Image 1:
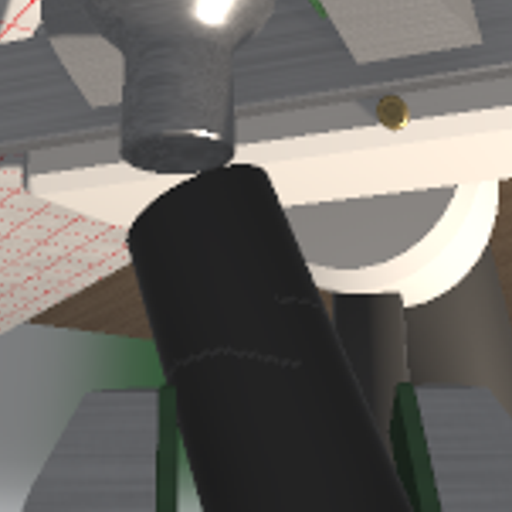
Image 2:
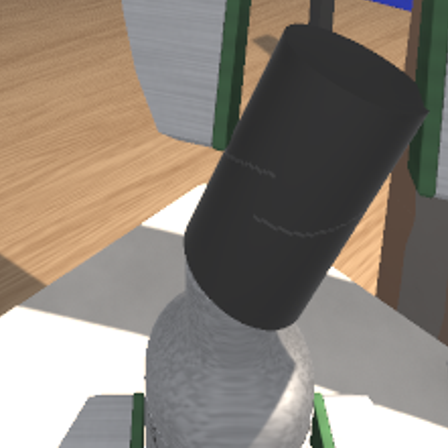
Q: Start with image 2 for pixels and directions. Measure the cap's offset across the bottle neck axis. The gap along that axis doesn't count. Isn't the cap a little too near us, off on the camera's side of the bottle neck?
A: Yes
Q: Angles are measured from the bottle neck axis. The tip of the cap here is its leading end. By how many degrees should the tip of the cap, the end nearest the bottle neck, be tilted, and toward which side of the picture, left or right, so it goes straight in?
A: 21.2° to the right
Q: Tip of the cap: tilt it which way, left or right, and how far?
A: 21.2° to the right
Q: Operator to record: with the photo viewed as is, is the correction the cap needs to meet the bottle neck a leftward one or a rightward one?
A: Leftward
